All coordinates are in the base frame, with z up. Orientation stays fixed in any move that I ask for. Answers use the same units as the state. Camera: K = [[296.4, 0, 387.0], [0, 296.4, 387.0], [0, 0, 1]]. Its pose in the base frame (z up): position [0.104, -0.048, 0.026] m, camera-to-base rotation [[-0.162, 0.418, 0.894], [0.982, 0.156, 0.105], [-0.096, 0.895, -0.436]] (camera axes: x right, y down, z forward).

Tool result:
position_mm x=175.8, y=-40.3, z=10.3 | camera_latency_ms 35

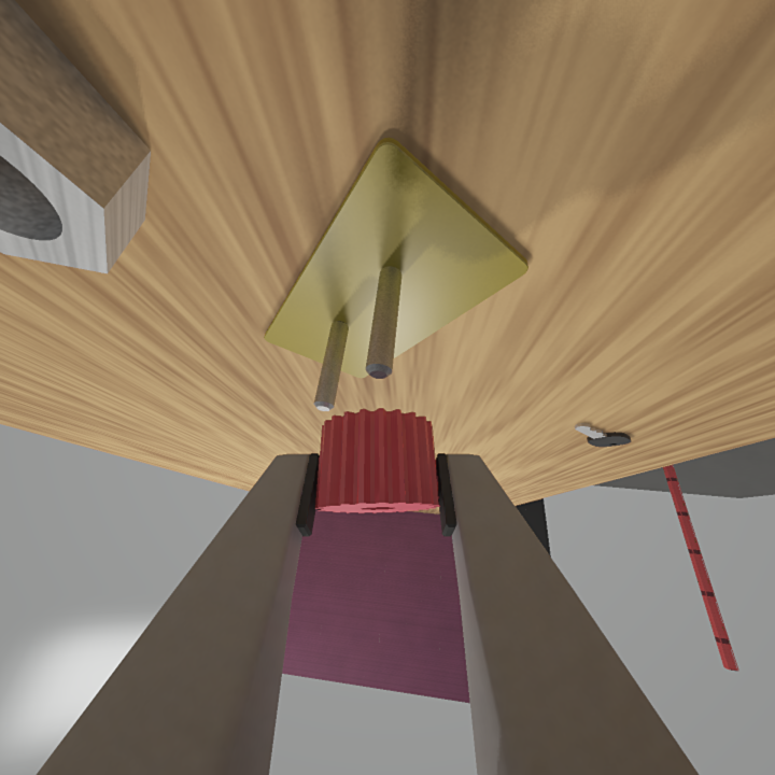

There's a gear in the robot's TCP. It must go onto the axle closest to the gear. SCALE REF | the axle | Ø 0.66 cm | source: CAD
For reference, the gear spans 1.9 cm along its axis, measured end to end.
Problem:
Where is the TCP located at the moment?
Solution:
x=175.8, y=-40.3, z=10.3
